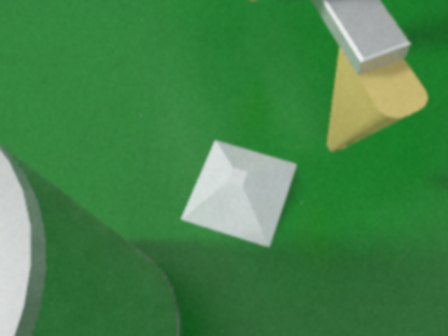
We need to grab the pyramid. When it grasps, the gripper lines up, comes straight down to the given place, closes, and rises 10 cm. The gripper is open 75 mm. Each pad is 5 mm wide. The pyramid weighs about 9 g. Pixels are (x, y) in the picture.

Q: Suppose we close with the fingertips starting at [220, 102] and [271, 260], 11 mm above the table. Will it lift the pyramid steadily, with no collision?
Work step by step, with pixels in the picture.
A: Way in: clear.
The fingers overlap it by 6 mm from their tips.
They meet a corner or a slope.
That's too steep for friction to hold.
Answer: No
